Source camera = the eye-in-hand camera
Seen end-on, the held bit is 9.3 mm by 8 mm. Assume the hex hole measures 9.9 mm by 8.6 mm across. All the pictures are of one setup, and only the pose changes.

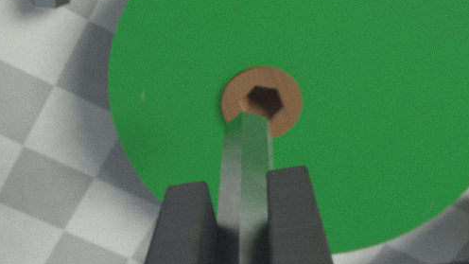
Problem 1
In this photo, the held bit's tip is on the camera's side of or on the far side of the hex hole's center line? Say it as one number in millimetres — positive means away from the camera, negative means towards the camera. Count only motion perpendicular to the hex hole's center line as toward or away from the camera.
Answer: -8.7
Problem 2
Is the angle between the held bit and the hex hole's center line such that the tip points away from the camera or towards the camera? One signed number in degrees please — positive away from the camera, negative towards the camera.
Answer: 0
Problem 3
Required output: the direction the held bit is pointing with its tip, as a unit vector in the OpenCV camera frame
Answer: [-0.02, -0.38, 0.93]
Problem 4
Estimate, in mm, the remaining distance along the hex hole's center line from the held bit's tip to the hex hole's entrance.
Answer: 25.4 mm

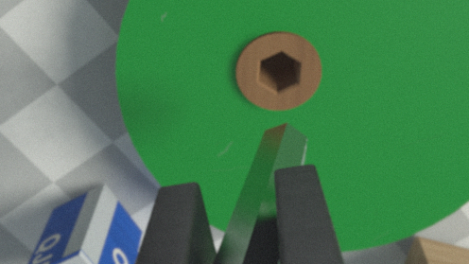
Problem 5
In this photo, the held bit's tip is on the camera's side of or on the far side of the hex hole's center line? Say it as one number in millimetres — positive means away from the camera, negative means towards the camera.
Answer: 4.1
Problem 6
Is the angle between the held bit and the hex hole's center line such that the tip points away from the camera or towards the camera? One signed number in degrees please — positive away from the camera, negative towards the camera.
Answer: 7
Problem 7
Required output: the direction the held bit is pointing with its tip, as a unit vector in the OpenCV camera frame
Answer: [0.17, -0.28, 0.94]
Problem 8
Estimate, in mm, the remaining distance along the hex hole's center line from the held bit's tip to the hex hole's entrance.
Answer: 21.6 mm

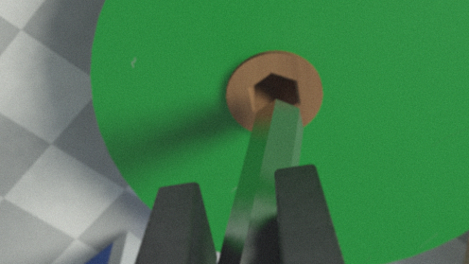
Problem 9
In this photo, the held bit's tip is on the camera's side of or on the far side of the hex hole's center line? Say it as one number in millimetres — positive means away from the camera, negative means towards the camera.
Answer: 1.2
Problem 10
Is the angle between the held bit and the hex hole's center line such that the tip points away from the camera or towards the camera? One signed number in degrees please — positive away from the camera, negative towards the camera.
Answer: 0
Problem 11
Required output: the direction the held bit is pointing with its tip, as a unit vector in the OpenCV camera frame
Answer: [0.14, -0.45, 0.88]
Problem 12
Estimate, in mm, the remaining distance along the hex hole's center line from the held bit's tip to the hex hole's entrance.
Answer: 5.9 mm

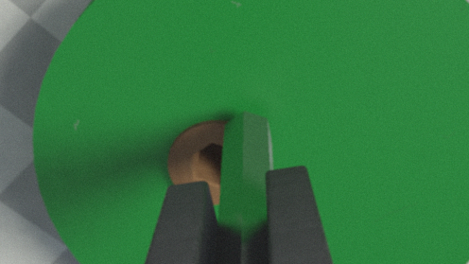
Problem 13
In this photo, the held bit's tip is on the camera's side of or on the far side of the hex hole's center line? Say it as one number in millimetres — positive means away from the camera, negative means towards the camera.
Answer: -8.7
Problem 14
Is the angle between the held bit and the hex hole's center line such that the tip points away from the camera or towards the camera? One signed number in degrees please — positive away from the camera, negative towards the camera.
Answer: 0
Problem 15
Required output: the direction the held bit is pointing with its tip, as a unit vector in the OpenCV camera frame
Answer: [-0.02, -0.38, 0.93]
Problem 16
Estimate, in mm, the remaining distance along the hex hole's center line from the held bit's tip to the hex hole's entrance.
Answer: 1.0 mm

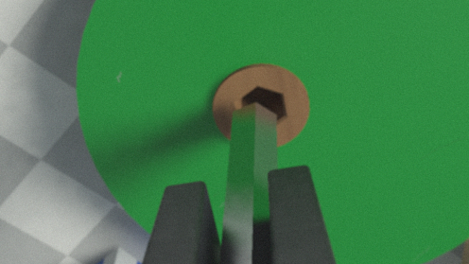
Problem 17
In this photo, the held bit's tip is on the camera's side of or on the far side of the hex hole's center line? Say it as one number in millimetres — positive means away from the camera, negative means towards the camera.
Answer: 0.0
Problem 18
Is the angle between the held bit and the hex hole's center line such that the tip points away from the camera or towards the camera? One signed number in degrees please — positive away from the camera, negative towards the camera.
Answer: -1
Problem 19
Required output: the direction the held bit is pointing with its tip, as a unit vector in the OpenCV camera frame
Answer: [0.00, -0.43, 0.90]
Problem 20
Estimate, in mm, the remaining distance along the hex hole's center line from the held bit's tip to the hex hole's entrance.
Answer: 4.1 mm

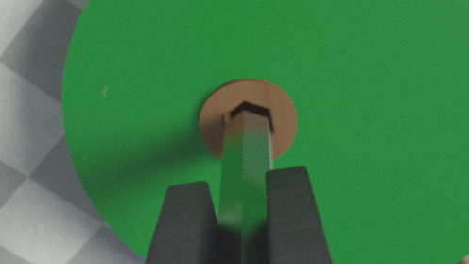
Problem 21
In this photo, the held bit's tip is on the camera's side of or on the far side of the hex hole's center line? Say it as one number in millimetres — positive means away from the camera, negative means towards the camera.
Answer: 0.0
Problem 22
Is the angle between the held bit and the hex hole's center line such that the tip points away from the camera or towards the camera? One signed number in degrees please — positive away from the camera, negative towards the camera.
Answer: 0
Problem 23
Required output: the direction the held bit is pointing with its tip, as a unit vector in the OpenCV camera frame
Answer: [-0.02, -0.38, 0.93]
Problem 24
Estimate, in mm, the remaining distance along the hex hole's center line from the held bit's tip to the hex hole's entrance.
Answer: 2.0 mm

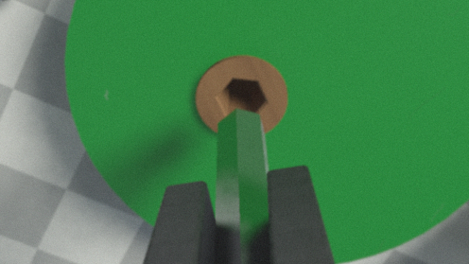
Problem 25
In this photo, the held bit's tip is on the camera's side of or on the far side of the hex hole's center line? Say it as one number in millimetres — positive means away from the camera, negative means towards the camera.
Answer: 0.0
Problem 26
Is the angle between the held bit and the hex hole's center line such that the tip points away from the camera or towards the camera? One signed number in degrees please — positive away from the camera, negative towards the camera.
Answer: -1
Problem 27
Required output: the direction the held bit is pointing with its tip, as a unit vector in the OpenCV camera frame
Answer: [-0.06, -0.40, 0.92]
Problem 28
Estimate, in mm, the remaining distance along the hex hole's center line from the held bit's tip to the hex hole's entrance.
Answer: 10.8 mm
